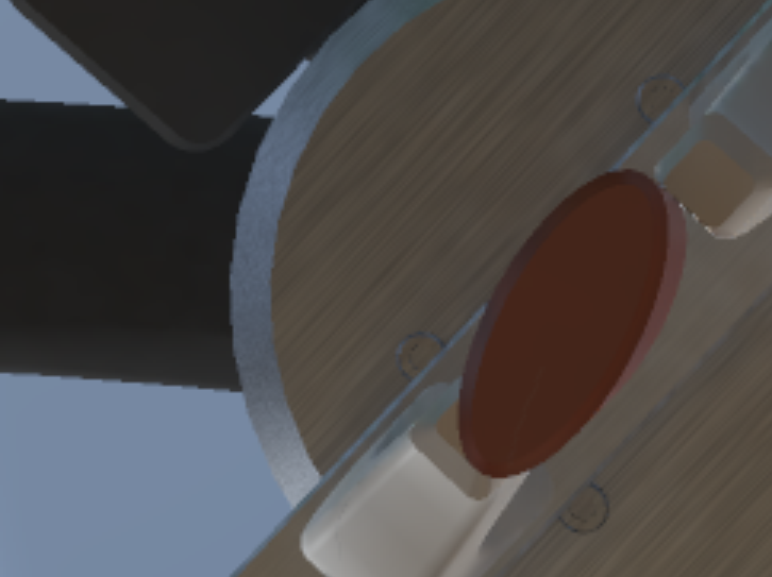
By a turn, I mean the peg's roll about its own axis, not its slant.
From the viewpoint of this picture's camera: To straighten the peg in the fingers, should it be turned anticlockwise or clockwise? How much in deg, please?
clockwise, 14.0 degrees
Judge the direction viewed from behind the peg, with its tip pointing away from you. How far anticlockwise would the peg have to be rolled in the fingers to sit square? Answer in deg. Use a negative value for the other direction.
14.0
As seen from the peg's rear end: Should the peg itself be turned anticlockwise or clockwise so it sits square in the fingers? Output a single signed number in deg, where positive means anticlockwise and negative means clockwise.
14.0
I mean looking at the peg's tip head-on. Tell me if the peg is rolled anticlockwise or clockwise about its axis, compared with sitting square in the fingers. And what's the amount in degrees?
anticlockwise, 14.0 degrees
